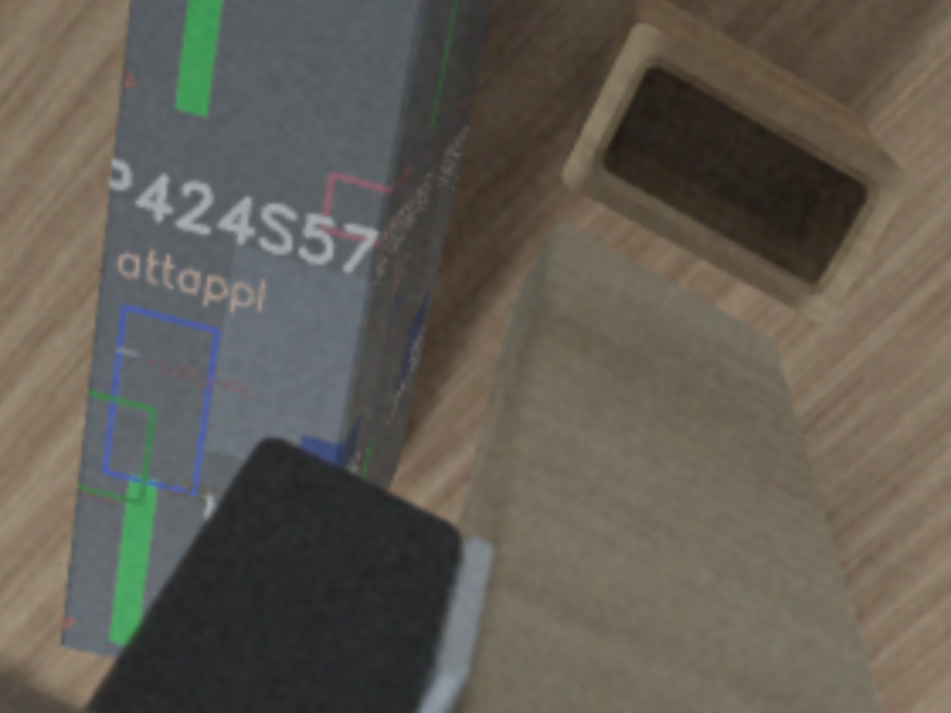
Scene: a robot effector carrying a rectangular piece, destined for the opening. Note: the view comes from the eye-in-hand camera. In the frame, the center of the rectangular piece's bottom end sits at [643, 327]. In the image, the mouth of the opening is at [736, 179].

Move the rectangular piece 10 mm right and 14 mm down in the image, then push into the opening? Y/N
No. That move goes the wrong way. Shift the rectangular piece 10 mm right and 14 mm up in the image. Then slide it straight in.
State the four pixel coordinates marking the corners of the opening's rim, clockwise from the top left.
[650, 61], [874, 191], [817, 289], [597, 168]
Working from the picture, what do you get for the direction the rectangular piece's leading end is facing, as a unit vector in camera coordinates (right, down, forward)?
[-0.03, -0.47, 0.88]
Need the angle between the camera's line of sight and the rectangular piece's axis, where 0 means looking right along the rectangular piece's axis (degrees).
16 degrees
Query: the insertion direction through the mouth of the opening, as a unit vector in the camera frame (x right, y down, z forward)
[-0.01, -0.46, 0.89]
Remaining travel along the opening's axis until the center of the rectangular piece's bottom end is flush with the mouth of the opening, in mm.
Can't tell exactly when looking along the axis: about 2 to 21 mm. A side view would settle it.
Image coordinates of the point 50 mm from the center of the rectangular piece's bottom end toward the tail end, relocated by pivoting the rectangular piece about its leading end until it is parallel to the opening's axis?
[638, 491]
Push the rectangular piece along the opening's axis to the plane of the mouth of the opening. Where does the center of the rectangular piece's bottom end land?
[644, 311]
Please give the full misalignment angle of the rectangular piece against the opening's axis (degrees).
2 degrees
